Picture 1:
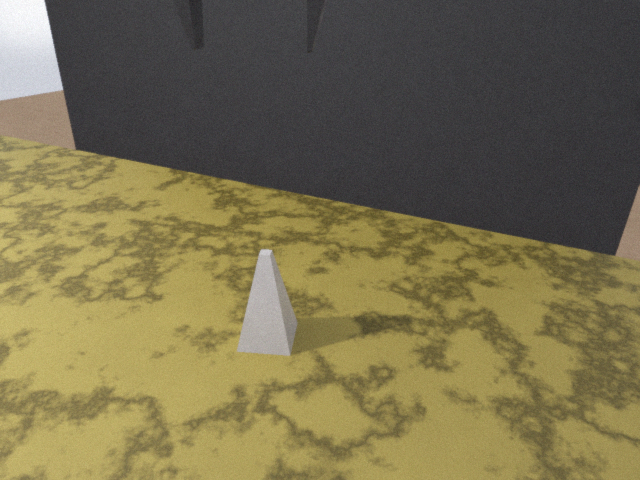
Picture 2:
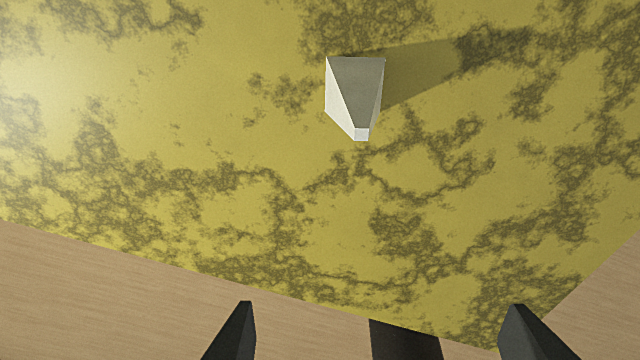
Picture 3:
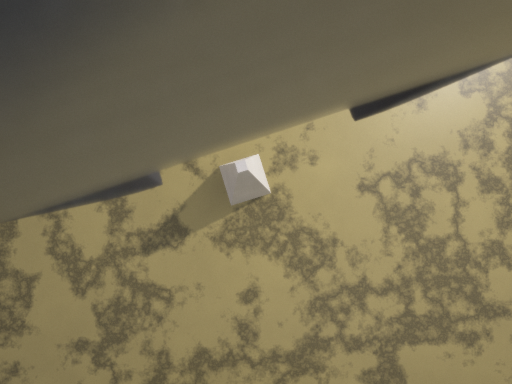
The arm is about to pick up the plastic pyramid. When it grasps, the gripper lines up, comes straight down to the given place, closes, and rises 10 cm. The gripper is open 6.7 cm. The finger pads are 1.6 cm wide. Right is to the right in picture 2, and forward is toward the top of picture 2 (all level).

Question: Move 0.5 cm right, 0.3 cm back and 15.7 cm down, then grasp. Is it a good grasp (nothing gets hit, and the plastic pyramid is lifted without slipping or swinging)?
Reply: Yes.
